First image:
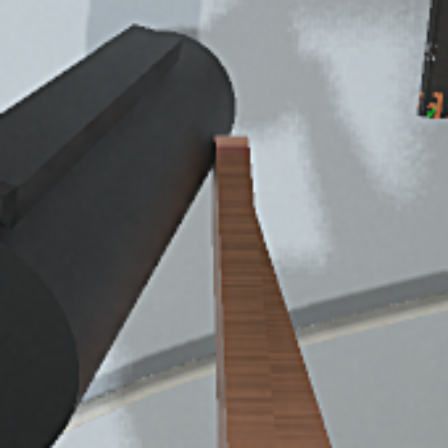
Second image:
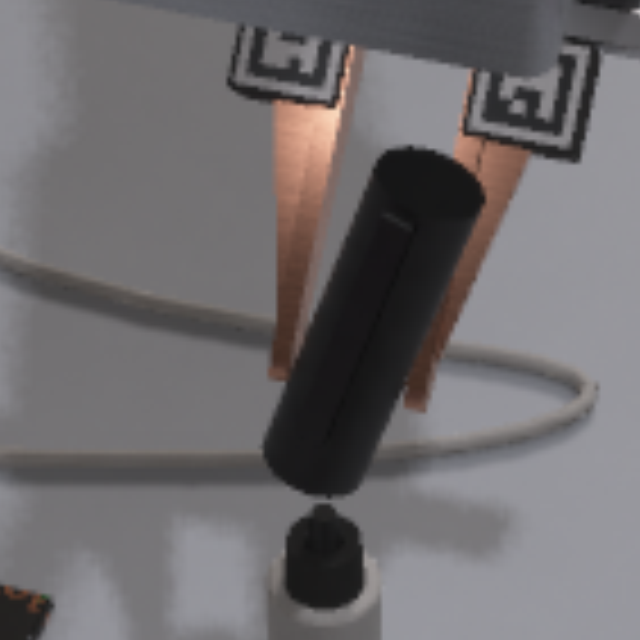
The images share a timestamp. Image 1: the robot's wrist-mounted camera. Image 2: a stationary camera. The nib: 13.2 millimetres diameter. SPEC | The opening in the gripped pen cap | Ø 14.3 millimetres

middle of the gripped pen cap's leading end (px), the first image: (162, 104)
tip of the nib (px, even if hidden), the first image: (149, 123)
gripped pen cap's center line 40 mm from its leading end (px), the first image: (36, 243)
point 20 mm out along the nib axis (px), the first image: (158, 149)
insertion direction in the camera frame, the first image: [-0.07, -0.23, 0.97]
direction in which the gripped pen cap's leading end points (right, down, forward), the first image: [0.22, -0.34, 0.91]
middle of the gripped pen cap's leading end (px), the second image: (312, 460)
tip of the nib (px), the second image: (323, 512)
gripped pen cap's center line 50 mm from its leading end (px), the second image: (417, 214)
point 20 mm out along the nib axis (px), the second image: (323, 422)
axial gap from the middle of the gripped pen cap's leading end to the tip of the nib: 16 mm
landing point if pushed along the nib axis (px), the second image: (313, 531)
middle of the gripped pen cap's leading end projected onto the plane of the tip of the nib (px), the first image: (155, 88)

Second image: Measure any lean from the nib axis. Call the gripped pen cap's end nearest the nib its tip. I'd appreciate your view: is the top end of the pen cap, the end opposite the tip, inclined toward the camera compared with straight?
No

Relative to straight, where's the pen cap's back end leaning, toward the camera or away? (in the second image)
It's leaning away from the camera.

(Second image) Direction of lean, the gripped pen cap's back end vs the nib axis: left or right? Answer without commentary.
right

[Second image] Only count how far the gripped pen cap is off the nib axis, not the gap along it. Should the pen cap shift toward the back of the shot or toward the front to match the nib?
Toward the back

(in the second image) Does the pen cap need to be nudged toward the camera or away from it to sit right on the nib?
Away from it
